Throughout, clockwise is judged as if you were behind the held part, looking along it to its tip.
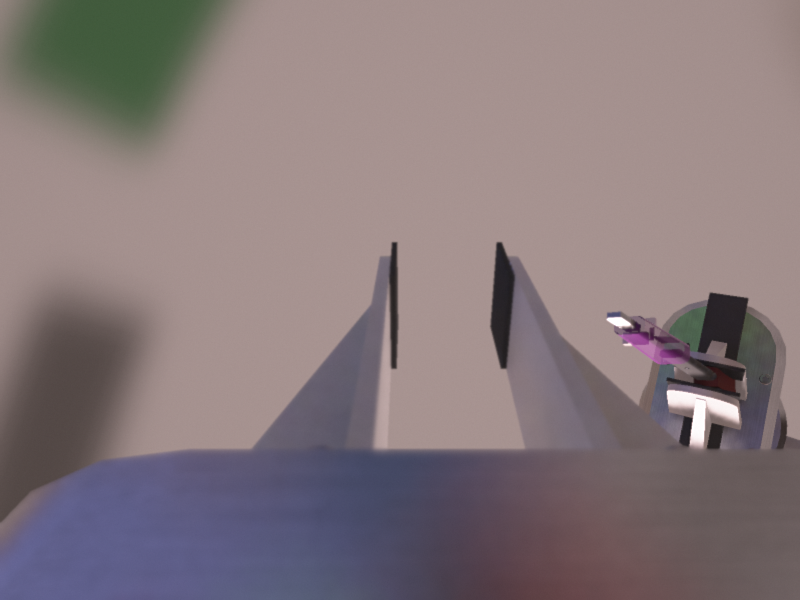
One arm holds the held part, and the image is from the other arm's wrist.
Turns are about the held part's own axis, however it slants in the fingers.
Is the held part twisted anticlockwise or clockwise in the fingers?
Clockwise

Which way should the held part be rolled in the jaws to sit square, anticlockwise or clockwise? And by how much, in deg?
Anticlockwise, 11°

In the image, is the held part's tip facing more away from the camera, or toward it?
Toward
